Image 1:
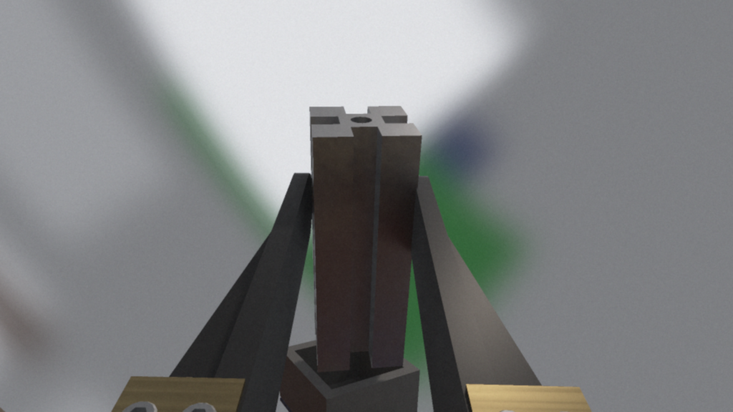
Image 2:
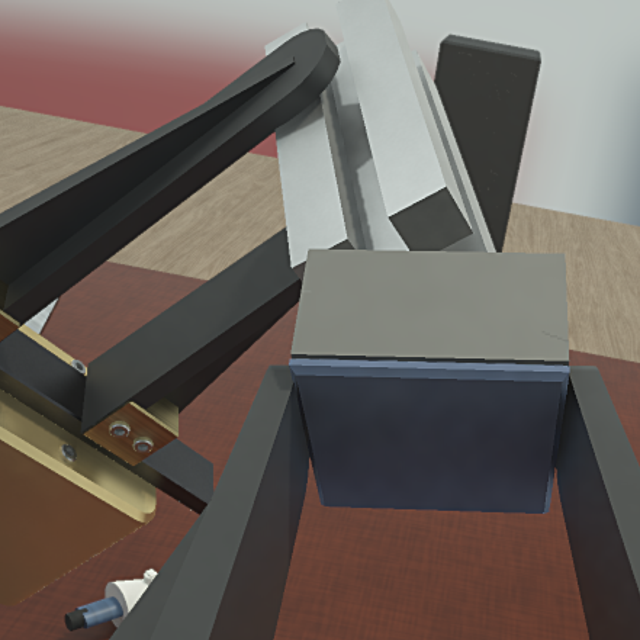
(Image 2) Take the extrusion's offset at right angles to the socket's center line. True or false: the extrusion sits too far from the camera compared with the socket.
True
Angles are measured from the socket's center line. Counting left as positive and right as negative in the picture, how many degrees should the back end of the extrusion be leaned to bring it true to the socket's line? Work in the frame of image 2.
-12°
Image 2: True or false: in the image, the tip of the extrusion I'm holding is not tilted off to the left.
True
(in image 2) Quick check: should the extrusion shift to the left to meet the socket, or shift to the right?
It should shift to the right.
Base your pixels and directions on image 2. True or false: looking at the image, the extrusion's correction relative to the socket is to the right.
True
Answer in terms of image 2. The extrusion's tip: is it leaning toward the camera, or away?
toward
